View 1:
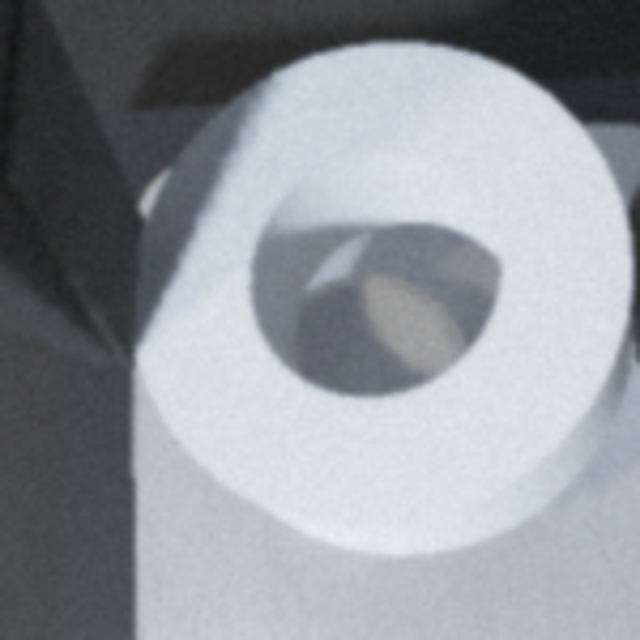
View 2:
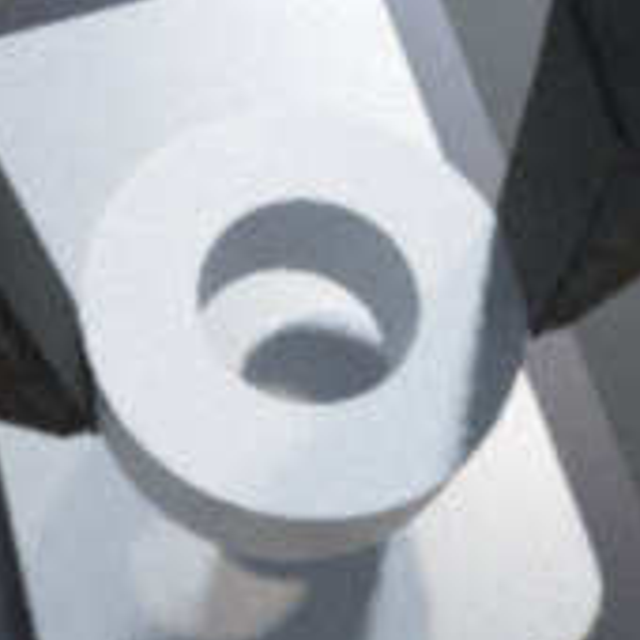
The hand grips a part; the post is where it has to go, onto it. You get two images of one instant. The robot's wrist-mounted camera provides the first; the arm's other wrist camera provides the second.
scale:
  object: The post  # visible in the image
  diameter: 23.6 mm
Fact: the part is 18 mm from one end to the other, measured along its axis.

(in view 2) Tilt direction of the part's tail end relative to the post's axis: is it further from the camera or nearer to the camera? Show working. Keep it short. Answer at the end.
Bottom at [288, 362]
10 mm back along its center line: [299, 329]
If it were straight, that would be at [285, 334]
The difference has a component of 5.0 px further from the camera
At about 8.5 px/mm, that's 5.0 / 8.5 = 0.6 mm
Its tail end leans asin(0.6 / 10) = 3° that way, so its bottom points nearer to the camera
Answer: further

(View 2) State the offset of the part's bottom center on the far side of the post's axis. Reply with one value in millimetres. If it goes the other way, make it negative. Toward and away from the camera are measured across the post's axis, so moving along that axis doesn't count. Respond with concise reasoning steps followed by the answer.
View 2: bottom at [288, 362], post at [328, 382]
View 1: bottom at [407, 328], post at [365, 364]
Let g be the gap along the axis, d the offset away from view 2's camera, and s the offset to the right in view 2
s ≈ -4.8 mm
In view 2 it looks 2.3 mm out along the axis: 0.3 g + 0.95 d + 0.05 s = 2.3
In view 1 it looks 3.3 mm out along the axis: 0.29 g - 0.92 d + 0.27 s = 3.3
Solving: g = 12.2 mm, d = -1.2 mm
Answer: -1.2

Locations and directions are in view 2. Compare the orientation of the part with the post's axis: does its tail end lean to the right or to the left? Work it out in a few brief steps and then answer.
Bottom at [288, 362]
10 mm back along its center line: [299, 329]
If it were straight, that would be at [285, 334]
The difference has a component of 14.4 px to the right
At about 8.98 px/mm, that's 14.4 / 8.98 = 1.6 mm
Its tail end leans asin(1.6 / 10) = 9° that way, so its bottom points to the left
Answer: right

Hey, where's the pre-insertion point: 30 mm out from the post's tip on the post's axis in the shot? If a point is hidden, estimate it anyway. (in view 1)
[354, 270]

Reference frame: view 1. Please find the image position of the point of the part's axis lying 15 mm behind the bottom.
[380, 283]

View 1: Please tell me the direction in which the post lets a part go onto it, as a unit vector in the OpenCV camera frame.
[0.01, 0.34, 0.94]

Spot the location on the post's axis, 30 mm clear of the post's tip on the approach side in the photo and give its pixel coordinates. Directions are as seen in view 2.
[327, 296]

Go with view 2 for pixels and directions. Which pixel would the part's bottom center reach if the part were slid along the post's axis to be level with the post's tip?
[291, 392]

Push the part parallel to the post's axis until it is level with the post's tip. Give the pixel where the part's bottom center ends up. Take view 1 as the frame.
[408, 362]

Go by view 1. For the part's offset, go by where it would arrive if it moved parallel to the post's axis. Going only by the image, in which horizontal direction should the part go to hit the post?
Leftward

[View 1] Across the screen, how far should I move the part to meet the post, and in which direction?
4.9 mm to the left
